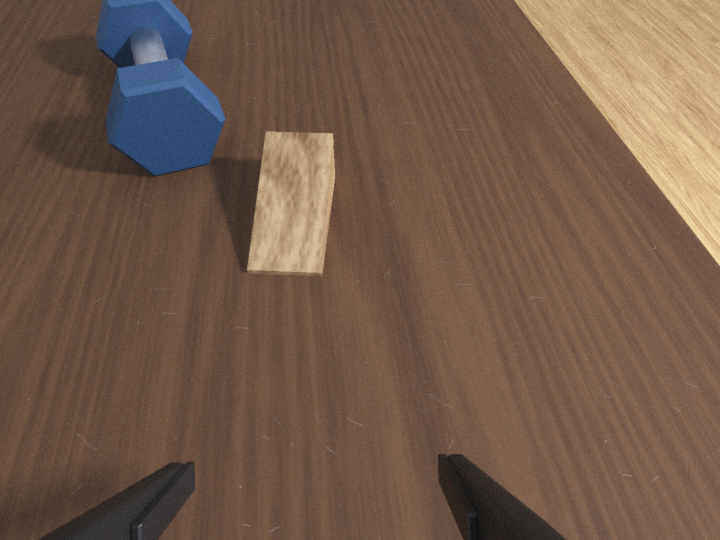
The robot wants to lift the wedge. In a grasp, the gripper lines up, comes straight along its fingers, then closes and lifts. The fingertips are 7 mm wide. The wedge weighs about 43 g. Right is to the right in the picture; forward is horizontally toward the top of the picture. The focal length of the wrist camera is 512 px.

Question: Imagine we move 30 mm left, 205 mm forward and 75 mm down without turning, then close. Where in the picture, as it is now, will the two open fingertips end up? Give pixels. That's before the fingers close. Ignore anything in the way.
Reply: (246, 184) and (345, 182)

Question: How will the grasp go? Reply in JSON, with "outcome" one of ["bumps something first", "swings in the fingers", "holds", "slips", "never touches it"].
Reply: {"outcome": "holds"}
